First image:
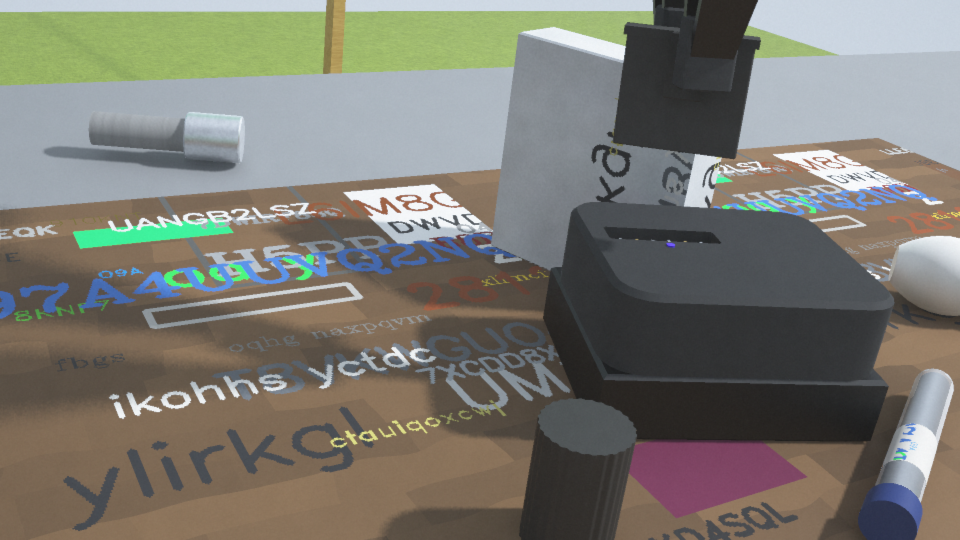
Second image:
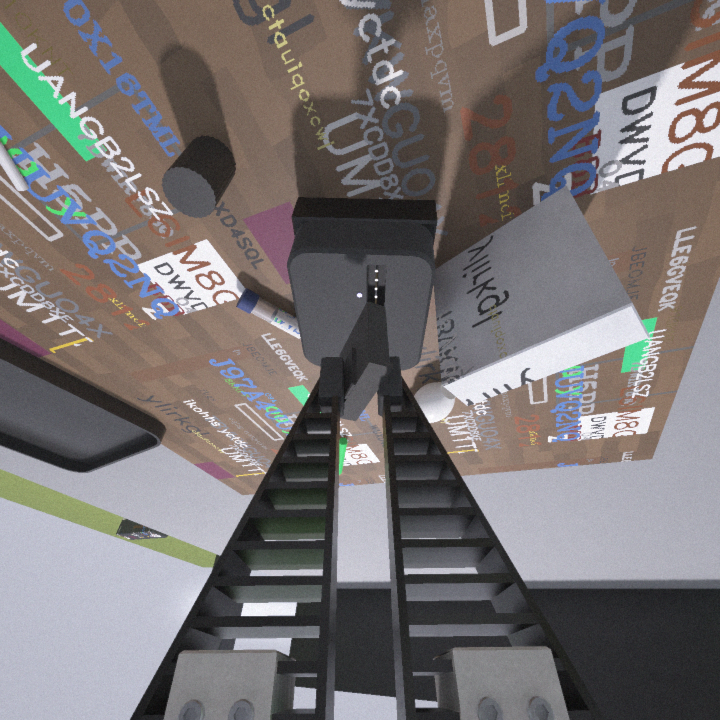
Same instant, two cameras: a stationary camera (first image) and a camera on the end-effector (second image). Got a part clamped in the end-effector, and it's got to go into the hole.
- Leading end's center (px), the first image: (673, 148)
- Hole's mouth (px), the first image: (662, 235)
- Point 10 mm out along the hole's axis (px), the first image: (670, 197)
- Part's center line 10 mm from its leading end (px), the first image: (680, 105)
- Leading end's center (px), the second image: (360, 332)
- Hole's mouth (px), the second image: (375, 295)
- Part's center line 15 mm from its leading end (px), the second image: (361, 365)
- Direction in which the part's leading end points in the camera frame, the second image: [-0.01, -0.76, 0.65]
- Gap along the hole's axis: 23.8 mm
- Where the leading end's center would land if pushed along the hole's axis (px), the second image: (365, 288)
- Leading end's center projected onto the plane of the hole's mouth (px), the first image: (654, 241)
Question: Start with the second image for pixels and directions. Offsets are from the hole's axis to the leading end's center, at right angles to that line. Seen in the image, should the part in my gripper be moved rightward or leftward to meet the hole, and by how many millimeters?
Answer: Rightward, 4.4 mm
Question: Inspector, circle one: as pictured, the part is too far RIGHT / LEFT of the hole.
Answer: Left
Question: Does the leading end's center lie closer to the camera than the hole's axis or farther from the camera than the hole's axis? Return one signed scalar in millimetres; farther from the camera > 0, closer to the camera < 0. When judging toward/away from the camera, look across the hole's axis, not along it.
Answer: -3.1
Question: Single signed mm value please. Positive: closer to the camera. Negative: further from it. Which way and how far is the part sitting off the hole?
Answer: 3.1
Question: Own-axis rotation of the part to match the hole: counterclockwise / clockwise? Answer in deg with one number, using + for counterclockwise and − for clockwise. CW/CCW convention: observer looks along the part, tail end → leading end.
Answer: 22
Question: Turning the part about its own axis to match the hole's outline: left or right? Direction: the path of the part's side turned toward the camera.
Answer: Left
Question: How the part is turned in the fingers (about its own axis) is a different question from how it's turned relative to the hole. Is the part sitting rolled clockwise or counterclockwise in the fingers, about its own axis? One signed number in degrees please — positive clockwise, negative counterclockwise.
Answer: 22
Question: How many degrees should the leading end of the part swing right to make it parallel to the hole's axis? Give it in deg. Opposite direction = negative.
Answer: 5
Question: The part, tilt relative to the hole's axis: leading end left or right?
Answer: Left
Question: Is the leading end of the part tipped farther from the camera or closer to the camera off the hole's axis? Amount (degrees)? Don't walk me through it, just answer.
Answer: 1 deg farther
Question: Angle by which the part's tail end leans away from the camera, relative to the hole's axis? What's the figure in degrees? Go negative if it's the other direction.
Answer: -1
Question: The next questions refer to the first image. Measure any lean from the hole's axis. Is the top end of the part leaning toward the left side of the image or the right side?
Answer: Left side
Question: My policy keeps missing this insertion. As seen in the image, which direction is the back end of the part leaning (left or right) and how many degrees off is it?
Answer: Left, 3 degrees
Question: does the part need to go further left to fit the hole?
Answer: no
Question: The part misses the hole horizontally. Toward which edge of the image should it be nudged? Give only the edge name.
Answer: right
